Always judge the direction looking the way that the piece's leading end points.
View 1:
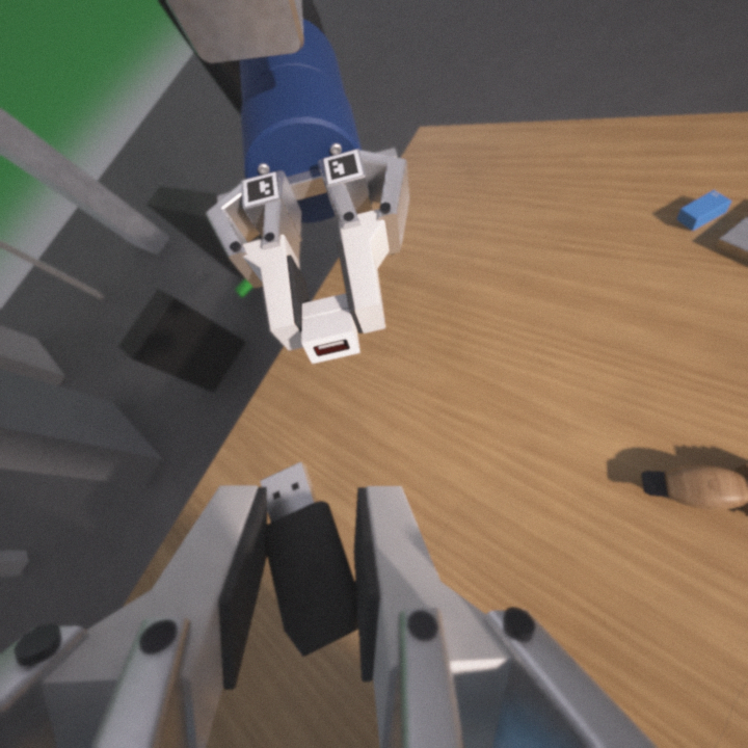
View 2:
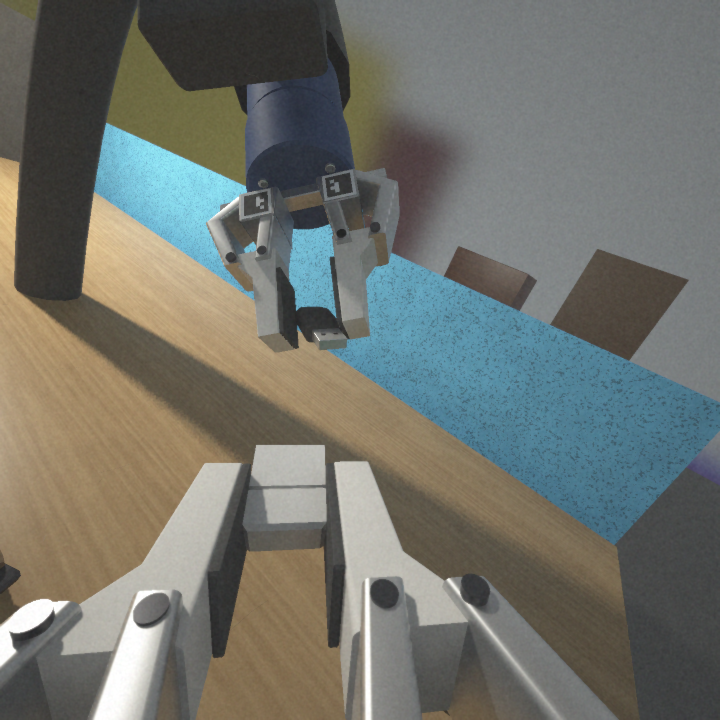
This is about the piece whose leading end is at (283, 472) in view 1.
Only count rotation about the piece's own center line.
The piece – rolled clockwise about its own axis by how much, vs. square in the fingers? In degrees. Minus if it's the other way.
-17
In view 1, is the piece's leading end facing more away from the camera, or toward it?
away
